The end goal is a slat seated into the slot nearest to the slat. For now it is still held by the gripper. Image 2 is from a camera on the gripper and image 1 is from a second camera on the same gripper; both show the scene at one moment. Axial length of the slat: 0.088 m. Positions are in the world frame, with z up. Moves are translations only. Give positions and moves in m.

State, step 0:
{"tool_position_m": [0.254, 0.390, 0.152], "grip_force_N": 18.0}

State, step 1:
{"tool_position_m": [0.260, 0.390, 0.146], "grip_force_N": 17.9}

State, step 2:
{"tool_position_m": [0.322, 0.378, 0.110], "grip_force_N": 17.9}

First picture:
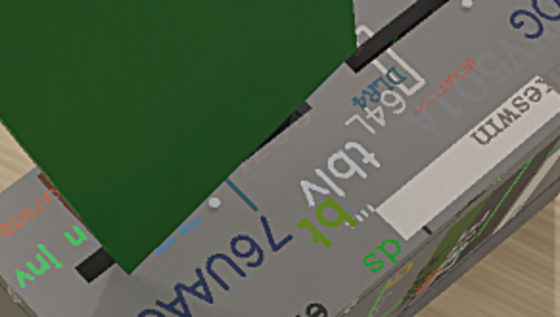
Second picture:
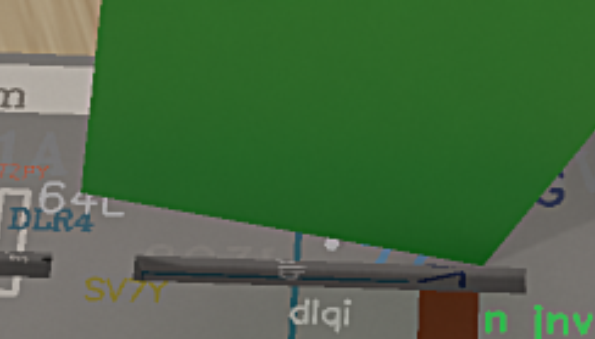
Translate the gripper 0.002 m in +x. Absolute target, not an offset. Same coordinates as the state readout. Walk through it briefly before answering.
Now at [0.322, 0.378, 0.110]
Move by [0.002, 0.000, 0.000]
x: 0.322 + 0.002 = 0.324
y: 0.378 + 0.000 = 0.378
z: 0.110 + 0.000 = 0.110
Answer: [0.324, 0.378, 0.110]
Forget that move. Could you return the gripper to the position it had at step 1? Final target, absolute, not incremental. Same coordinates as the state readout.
[0.260, 0.390, 0.146]
